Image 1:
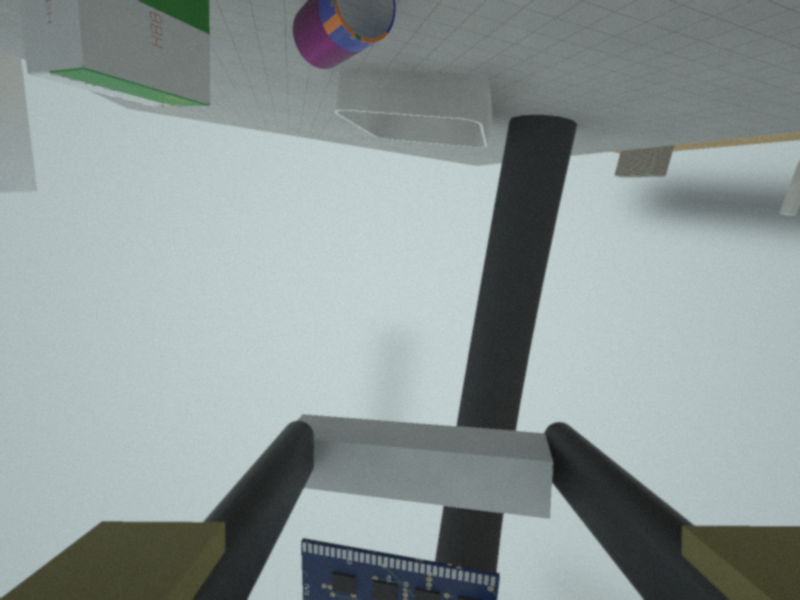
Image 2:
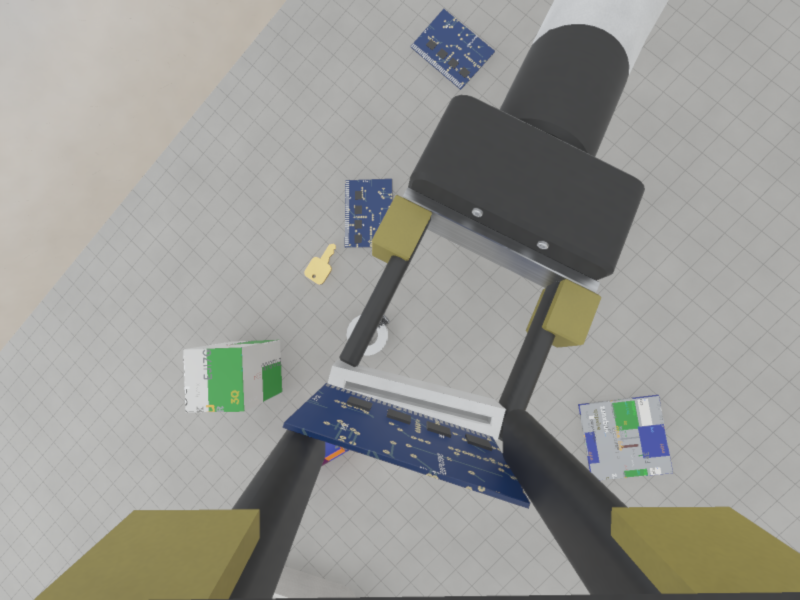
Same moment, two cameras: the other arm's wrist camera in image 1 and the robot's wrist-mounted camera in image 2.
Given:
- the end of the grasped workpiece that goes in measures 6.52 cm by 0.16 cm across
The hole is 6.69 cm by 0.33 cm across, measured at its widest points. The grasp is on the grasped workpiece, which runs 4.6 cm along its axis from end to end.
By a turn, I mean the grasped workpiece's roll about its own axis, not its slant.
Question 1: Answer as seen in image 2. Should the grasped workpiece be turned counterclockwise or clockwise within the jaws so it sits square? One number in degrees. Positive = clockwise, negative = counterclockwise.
-17

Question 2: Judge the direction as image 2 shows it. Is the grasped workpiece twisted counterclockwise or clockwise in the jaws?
clockwise

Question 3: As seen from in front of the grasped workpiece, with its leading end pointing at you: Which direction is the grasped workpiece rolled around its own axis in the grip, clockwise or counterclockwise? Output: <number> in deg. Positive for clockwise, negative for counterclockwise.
-17

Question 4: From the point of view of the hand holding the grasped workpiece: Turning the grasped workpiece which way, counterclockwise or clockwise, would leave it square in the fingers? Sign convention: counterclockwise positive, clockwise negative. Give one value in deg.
17
